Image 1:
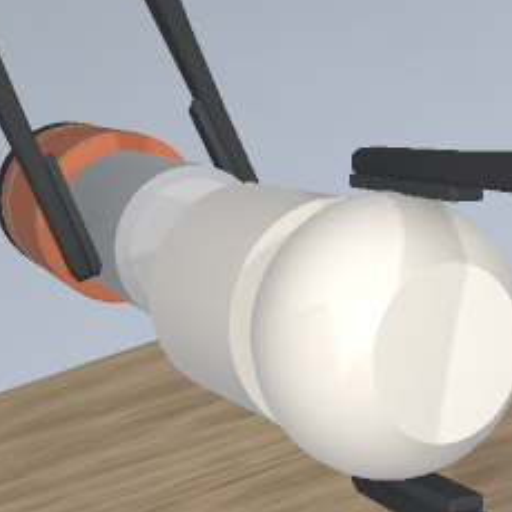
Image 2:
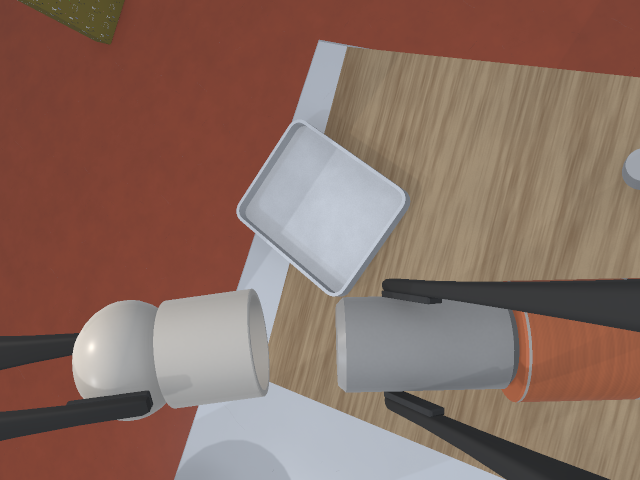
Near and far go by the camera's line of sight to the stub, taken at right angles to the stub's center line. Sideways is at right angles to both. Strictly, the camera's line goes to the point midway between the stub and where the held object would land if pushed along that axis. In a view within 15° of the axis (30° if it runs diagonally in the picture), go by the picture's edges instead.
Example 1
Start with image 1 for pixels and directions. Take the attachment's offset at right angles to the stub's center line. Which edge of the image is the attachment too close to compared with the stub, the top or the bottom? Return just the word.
bottom
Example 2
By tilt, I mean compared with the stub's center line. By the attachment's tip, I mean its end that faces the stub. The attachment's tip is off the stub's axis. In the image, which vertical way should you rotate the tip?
Up
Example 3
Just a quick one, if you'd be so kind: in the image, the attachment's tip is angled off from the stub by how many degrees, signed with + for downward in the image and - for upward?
+3°
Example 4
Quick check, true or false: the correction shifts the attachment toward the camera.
True
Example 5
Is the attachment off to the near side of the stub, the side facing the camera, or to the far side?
far
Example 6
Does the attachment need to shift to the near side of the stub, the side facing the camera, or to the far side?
near
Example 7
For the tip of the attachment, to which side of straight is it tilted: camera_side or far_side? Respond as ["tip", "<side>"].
["tip", "camera_side"]
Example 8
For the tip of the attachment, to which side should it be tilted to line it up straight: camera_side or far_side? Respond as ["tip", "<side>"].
["tip", "far_side"]
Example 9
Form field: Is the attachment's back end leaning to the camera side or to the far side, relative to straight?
The back end leans 7° to the far side.
